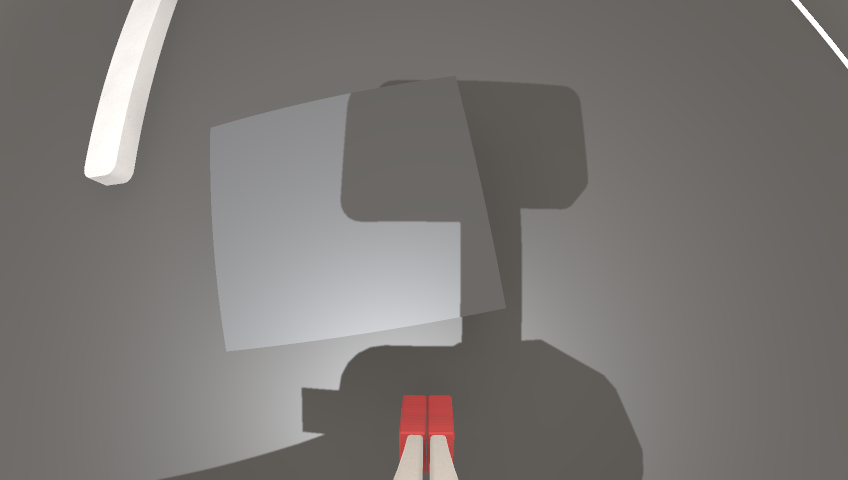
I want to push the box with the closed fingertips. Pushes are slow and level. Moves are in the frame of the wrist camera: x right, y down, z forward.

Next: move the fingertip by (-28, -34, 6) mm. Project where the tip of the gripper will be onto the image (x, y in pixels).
(331, 298)

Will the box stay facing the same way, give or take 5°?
No

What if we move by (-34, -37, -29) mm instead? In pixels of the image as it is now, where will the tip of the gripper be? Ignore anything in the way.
(270, 305)

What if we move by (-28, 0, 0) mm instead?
(334, 412)

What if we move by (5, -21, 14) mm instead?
(441, 337)

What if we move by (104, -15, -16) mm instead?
(751, 354)

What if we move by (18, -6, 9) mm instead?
(483, 384)
